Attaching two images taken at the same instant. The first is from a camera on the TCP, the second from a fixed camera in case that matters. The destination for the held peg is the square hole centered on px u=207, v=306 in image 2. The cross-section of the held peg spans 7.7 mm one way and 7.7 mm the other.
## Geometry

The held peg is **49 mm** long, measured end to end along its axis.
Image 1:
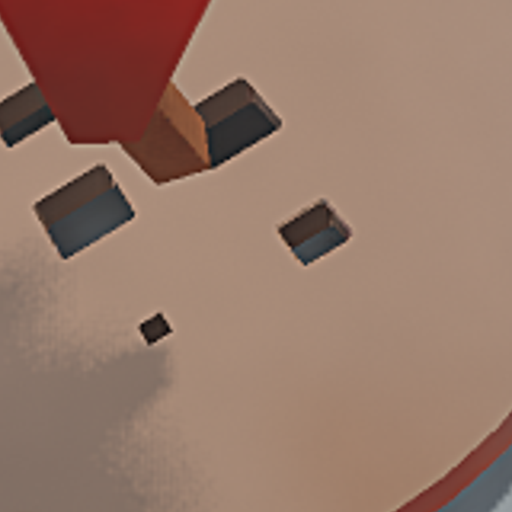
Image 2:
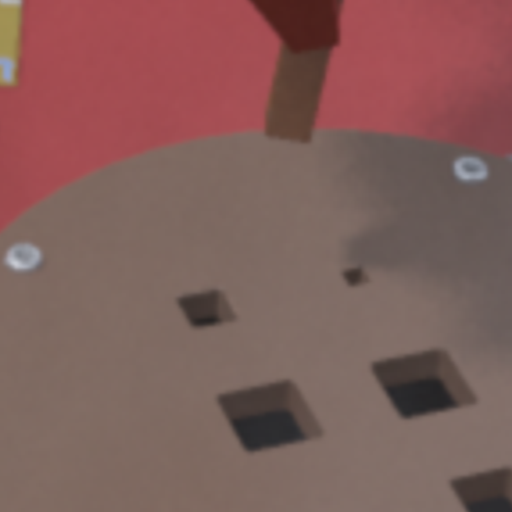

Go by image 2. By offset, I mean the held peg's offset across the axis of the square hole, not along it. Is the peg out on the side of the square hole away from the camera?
Yes

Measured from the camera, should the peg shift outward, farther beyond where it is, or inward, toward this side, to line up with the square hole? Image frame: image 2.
Inward

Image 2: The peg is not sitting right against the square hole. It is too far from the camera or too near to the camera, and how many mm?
Too far from the camera, by 8.7 mm.

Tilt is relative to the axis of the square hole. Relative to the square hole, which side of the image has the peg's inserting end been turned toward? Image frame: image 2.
Left

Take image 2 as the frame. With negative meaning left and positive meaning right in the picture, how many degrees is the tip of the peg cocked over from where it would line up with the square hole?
-5°

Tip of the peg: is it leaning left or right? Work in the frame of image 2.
Left.

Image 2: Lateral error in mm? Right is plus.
9.9 mm

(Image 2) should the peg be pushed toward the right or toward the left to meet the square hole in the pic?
toward the left

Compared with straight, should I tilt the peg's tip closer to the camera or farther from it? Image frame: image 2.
Farther from the camera.

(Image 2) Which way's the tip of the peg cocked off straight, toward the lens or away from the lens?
Toward

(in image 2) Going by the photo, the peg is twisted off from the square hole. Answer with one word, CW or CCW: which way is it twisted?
CW

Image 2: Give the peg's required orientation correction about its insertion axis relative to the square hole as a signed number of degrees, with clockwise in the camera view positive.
-24°

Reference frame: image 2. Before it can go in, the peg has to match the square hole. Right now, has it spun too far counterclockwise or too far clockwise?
clockwise
